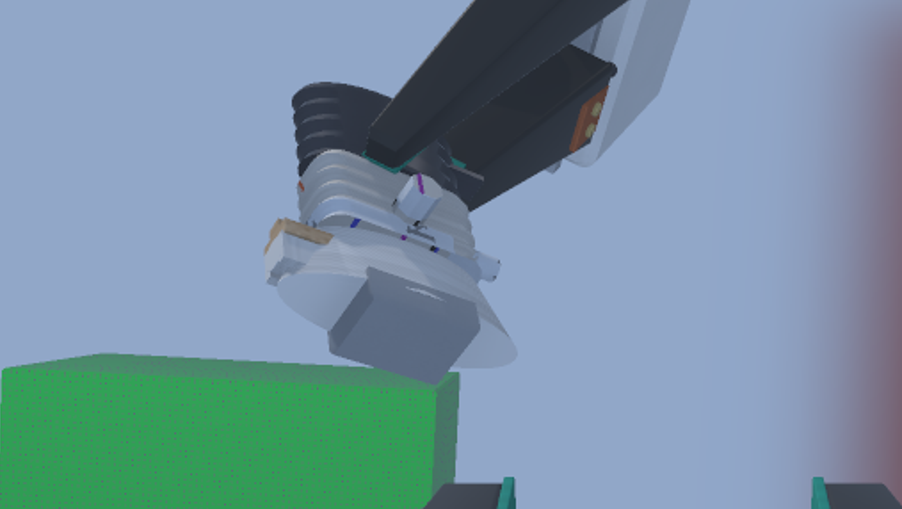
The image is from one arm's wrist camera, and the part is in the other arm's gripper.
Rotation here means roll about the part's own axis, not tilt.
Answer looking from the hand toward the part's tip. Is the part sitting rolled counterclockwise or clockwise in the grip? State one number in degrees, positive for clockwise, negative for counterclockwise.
-20
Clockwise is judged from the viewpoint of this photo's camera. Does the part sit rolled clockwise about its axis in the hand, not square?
yes
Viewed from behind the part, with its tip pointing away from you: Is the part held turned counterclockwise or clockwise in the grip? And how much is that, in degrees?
counterclockwise, 20 degrees
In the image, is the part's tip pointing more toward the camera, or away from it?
toward
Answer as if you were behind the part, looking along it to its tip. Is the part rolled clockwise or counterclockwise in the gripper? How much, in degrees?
counterclockwise, 20 degrees
